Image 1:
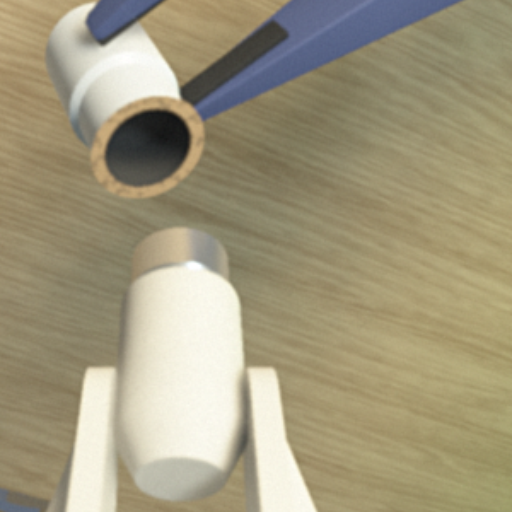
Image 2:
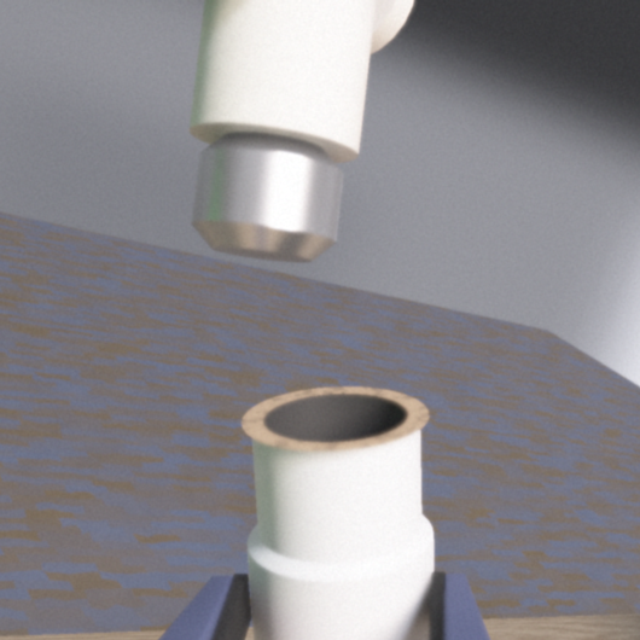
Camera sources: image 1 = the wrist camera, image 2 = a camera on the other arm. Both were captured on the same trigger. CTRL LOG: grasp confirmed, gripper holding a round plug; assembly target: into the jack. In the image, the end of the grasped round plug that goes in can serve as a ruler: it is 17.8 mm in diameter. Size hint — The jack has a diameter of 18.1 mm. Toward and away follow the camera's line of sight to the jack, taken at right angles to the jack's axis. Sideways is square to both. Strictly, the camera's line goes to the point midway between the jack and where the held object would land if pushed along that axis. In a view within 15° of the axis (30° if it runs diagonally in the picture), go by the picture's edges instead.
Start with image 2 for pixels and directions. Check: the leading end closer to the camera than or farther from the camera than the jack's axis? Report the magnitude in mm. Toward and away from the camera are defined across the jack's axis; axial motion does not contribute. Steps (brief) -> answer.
Image 2: leading end at (262, 254), jack at (336, 416)
Image 1: leading end at (179, 252), jack at (148, 149)
Let g be the gap along the axis, d the offset away from image 2's camera, and s the offset to the right in image 2
s ≈ -8.2 mm
In image 2 it looks 20.6 mm out along the axis: 0.94 g + 0.34 d + 0.01 s = 20.6
In image 1 it looks -4.2 mm across the axis (right is positive): -0.97 d - 0.23 s = -4.2
Solving: g = 19.7 mm, d = 6.3 mm
Answer: 6.3 mm farther
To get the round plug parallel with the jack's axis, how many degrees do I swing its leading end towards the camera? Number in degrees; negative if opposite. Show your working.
If it were straight, the round plug would be seen about 79° from end-on
It's seen about 95° from end-on
Its tail end leans 95 - 79 = 16° farther from the camera, so its leading end points closer to the camera
Answer: -16
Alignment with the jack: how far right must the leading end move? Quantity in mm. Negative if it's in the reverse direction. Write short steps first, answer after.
Leading end at (262, 254), jack at (336, 416)
Gap along the axis ≈ 19.7 mm
Pushed straight in, it lands at (270, 403)
Its miss has a component of 64.8 px left
Scale that way ≈ 7.91 px/mm
Offset = 64.8 / 7.91 = 8.2 mm
Answer: 8.2
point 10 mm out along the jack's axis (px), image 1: (164, 178)
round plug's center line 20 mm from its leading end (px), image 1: (179, 334)
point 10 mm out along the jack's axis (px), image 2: (333, 340)
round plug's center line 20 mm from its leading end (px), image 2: (280, 97)
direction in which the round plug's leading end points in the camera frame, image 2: [-0.11, 0.99, -0.03]
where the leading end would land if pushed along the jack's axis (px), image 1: (148, 191)
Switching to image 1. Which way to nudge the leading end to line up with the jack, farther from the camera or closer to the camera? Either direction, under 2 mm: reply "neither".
closer
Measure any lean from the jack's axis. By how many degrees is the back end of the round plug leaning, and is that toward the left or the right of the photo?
19°, toward the left.
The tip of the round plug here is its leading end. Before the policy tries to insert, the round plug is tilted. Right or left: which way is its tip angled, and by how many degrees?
Right, 19 degrees
